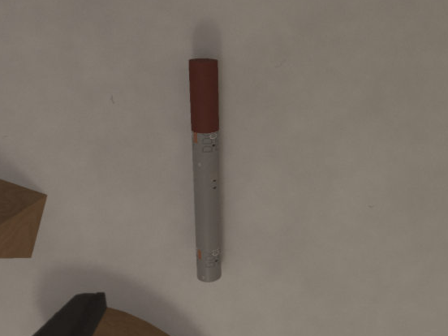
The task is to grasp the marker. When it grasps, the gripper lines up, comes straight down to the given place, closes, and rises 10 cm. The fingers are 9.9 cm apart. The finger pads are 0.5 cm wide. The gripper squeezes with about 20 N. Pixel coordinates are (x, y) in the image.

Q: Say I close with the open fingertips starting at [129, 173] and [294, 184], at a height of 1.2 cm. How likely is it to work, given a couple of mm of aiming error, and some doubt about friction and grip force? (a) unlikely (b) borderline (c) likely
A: b
